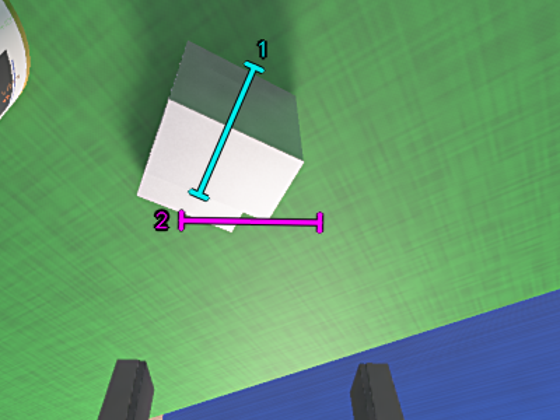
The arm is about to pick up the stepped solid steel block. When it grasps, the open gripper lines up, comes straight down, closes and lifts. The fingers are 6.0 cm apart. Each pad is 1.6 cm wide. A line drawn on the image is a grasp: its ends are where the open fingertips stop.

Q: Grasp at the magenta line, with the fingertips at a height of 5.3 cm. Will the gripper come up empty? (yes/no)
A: yes
